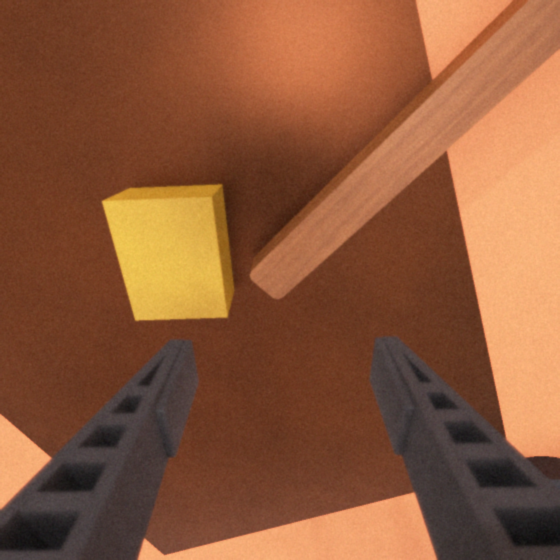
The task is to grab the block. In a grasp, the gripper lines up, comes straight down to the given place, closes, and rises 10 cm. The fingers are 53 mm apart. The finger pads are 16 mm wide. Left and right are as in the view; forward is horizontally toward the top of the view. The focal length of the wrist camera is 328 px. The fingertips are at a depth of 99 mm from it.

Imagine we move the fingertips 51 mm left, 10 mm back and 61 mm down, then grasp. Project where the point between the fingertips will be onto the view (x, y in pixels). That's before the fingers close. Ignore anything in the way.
[176, 291]

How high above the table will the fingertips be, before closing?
23 mm

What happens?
It's held firmly, and lifts cleanly.

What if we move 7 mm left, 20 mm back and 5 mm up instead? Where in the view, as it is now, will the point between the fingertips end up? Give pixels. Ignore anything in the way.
[261, 421]

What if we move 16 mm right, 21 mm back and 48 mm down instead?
[316, 327]
